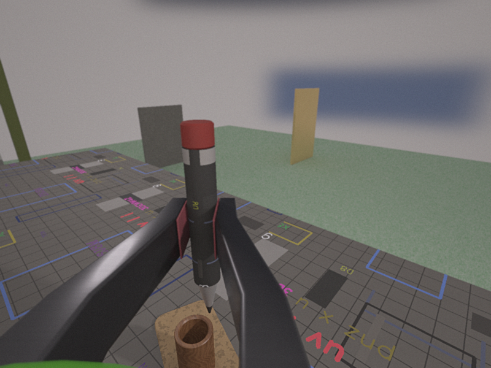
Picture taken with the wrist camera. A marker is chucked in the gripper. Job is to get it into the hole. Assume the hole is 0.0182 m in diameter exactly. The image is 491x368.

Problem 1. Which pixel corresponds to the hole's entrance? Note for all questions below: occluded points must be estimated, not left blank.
[193, 329]
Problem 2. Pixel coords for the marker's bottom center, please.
[209, 312]
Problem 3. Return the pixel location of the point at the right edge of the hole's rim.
[208, 327]
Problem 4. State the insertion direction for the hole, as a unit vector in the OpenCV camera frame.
[0.00, 0.93, 0.36]
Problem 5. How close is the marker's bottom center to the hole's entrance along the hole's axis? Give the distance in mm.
8.4 mm
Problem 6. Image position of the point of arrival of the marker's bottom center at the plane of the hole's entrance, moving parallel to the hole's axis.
[210, 321]
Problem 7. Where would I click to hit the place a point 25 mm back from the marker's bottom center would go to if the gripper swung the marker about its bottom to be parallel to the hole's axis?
[207, 281]
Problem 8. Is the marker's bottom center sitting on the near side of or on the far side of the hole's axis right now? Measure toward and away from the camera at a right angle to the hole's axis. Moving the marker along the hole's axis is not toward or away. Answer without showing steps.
Far side
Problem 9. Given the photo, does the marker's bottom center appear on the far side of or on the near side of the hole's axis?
Far side
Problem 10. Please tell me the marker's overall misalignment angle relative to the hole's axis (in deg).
0.0
